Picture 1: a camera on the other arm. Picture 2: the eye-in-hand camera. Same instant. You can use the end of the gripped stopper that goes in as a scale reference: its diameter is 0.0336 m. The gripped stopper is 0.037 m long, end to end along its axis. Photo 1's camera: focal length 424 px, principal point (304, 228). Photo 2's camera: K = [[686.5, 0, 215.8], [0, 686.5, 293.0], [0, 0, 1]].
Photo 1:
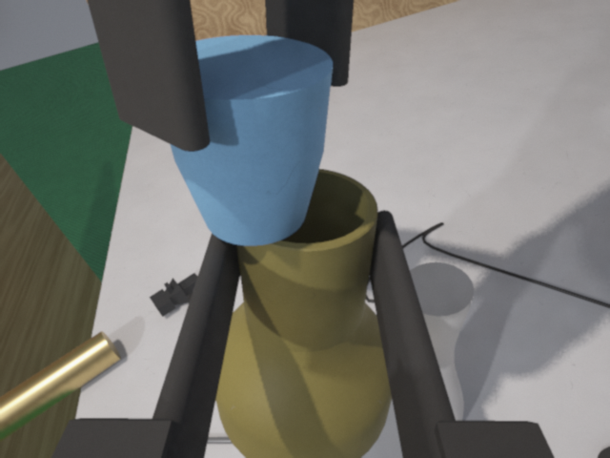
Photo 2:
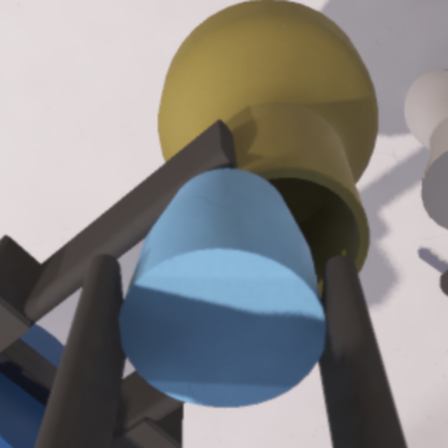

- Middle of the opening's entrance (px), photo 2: (282, 247)
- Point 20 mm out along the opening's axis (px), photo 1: (306, 132)
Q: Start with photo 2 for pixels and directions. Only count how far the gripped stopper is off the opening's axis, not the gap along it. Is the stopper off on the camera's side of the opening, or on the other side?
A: the camera's side
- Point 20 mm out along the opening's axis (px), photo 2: (289, 299)
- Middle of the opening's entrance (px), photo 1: (305, 202)
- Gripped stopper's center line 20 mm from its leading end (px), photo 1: (249, 141)
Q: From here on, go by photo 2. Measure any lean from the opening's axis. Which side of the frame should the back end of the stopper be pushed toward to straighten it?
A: Right
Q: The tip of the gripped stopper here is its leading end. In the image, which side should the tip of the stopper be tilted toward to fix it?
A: Left
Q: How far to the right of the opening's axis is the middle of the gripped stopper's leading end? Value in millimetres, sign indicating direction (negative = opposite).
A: -11
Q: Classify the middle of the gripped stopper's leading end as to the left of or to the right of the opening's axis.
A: Left
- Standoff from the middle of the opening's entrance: 1 mm
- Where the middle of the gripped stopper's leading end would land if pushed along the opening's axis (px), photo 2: (228, 221)
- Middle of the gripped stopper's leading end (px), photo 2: (228, 222)
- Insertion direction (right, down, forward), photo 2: [0.01, -0.58, 0.82]
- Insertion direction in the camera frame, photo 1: [-0.01, 0.79, 0.61]
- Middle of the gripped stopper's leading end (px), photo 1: (255, 211)
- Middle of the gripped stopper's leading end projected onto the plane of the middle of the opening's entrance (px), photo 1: (255, 213)
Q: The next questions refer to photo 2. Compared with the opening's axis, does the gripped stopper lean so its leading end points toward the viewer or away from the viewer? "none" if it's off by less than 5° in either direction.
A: none
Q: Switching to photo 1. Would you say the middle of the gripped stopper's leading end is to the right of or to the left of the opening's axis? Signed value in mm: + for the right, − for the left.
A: -13
